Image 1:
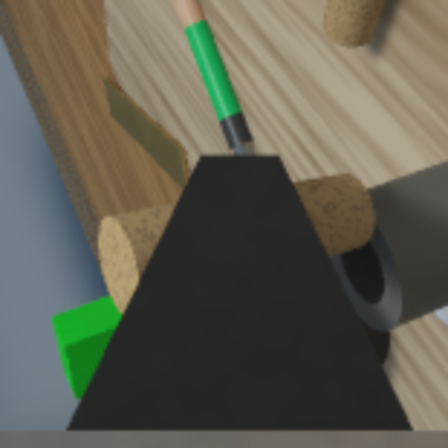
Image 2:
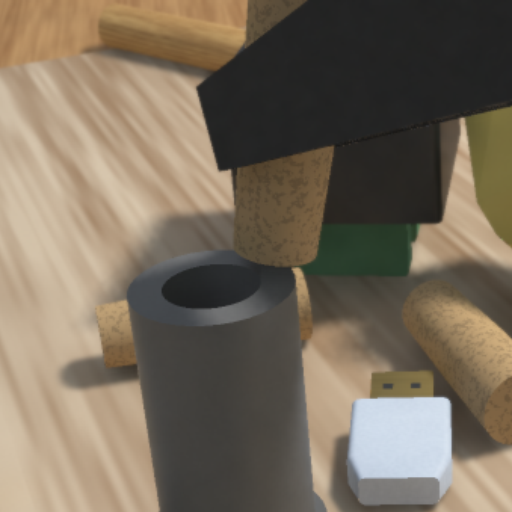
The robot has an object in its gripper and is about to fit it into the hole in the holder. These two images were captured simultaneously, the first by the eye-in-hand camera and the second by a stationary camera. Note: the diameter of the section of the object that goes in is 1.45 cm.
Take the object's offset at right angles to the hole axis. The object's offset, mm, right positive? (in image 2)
10.2 mm

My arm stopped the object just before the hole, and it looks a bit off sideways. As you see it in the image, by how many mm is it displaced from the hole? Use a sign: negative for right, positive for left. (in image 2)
-10.2 mm

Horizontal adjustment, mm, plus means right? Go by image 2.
-10.2 mm

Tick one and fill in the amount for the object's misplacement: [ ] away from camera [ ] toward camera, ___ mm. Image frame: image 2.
Away from camera, 6.9 mm

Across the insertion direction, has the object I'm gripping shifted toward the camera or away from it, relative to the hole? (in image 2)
It has shifted away from the camera.

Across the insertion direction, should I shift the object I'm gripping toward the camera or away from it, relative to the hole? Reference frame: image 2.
I should shift it toward the camera.

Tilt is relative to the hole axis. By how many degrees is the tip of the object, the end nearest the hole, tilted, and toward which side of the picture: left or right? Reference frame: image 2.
10.6° to the left

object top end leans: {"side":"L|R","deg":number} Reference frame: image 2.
{"side":"R","deg":10.6}
